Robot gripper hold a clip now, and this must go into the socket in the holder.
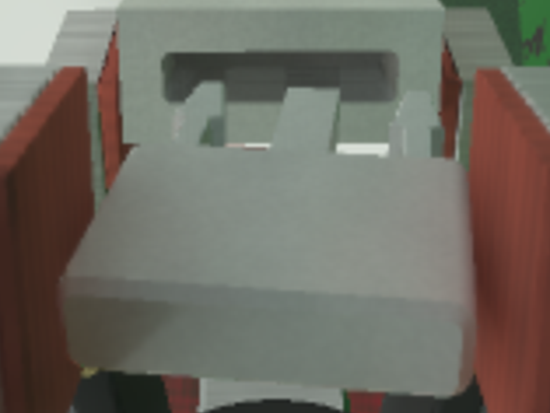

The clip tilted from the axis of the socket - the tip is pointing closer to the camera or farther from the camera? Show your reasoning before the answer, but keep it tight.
If it were straight, the clip would be seen about 17° from end-on
It's seen about 25° from end-on
Its rear end leans 25 - 17 = 8° farther from the camera, so its tip points closer to the camera
Final answer: Closer
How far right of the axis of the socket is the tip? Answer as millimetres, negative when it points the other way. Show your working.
Tip at (313, 110), socket at (280, 77)
Gap along the axis ≈ 13.1 mm
Pushed straight in, it lands at (308, 77)
Its miss has a component of 28.4 px right
Scale that way ≈ 8.73 px/mm
Offset = 28.4 / 8.73 = 3.3 mm
Final answer: 3.3
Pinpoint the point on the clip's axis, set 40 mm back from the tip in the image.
(259, 343)
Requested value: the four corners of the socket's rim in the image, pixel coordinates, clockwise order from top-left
(161, 51), (399, 51), (397, 102), (163, 103)
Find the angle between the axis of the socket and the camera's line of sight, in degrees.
15°
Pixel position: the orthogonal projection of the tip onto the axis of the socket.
(282, 110)
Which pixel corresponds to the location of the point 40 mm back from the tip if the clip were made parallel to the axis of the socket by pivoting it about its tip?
(339, 278)
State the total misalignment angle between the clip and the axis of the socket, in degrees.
11°
